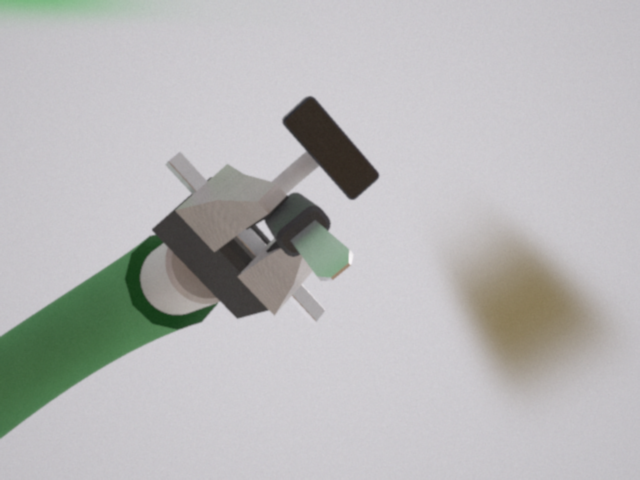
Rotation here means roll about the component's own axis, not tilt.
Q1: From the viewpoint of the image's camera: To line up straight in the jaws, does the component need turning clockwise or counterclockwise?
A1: Counterclockwise
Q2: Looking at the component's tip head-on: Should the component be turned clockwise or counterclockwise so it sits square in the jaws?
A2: Counterclockwise
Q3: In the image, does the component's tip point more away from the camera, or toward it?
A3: Toward
